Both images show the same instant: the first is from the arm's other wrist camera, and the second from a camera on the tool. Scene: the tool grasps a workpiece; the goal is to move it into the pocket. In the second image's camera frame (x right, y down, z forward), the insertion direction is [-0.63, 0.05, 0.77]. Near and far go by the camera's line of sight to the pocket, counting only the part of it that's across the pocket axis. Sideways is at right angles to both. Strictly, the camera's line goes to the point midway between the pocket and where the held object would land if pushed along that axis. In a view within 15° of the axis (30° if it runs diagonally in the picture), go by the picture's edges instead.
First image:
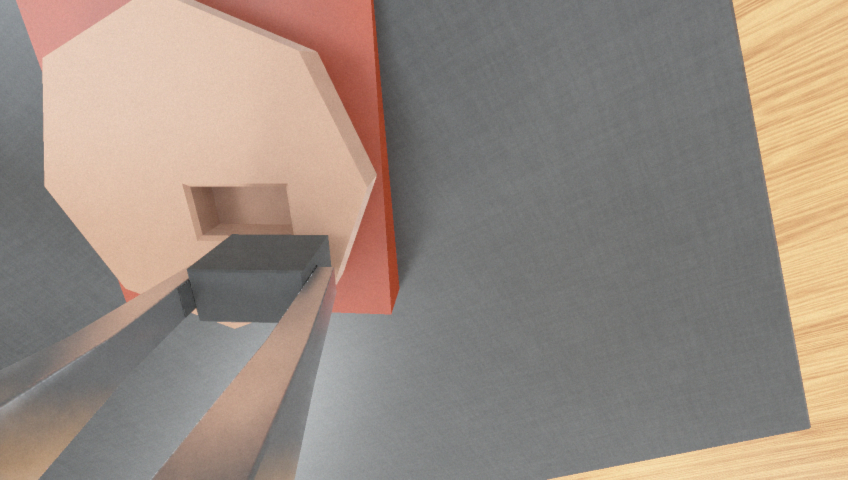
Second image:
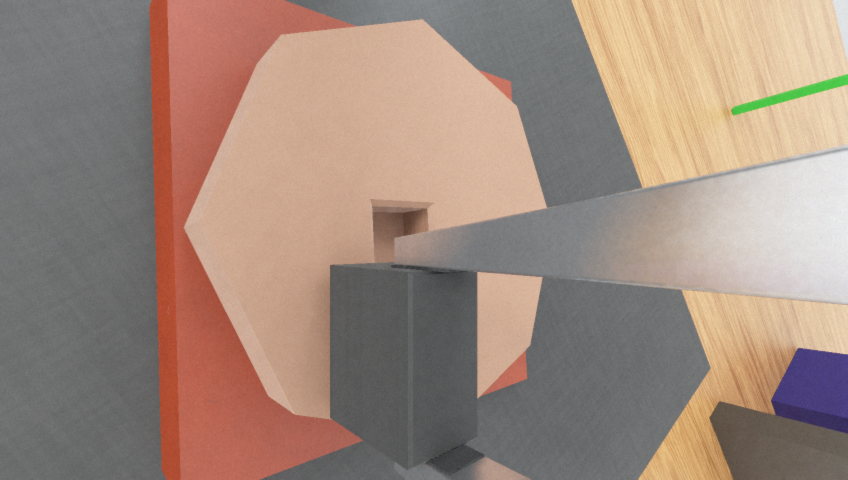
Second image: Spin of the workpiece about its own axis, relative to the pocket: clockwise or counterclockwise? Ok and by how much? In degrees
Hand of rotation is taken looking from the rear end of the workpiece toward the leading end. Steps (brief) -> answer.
Across its leading end, its midline runs from (362, 265) to (362, 403)
Matched to the pocket, that would run from (361, 265) to (363, 403)
So it's rolled about 1° clockwise
Final answer: 1° clockwise
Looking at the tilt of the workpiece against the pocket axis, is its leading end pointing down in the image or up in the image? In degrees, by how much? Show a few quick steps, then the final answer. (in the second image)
Leading end at (362, 334)
30 mm back along its center line: (426, 355)
If it were straight, that would be at (424, 349)
The difference has a component of 5.9 px down in the image
At about 4.07 px/mm, that's 5.9 / 4.07 = 1.4 mm
Its rear end leans asin(1.4 / 30) = 3° that way, so its leading end points up in the image
Final answer: 3° up
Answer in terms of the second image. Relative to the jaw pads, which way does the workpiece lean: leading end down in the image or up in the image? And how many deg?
0°
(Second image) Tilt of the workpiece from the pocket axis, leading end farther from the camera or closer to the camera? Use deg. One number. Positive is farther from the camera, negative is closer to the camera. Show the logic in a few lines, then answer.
Leading end at (362, 334)
30 mm back along its center line: (426, 355)
If it were straight, that would be at (424, 349)
The difference has a component of 3.3 px farther from the camera
At about 3.02 px/mm, that's 3.3 / 3.02 = 1.1 mm
Its rear end leans asin(1.1 / 30) = 2° that way, so its leading end points closer to the camera
Final answer: -2
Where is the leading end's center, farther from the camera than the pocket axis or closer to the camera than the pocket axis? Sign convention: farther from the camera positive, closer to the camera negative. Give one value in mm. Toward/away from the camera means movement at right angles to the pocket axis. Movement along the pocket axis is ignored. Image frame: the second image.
-16.4
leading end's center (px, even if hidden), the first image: (283, 257)
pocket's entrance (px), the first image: (240, 213)
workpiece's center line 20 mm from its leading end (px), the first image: (266, 276)
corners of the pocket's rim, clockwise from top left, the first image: (187, 187), (284, 188), (292, 238), (200, 236)
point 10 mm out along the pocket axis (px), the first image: (229, 221)
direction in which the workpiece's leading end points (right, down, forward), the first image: [0.04, -0.38, 0.93]
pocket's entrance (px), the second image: (407, 271)
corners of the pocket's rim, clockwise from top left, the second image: (375, 205), (431, 207), (436, 331), (381, 343)
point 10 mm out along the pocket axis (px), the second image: (426, 271)
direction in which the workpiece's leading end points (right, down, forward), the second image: [-0.65, 0.00, 0.76]
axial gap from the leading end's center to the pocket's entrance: 2.6 mm
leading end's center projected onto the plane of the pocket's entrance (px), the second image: (358, 333)
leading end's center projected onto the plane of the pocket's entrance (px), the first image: (286, 254)
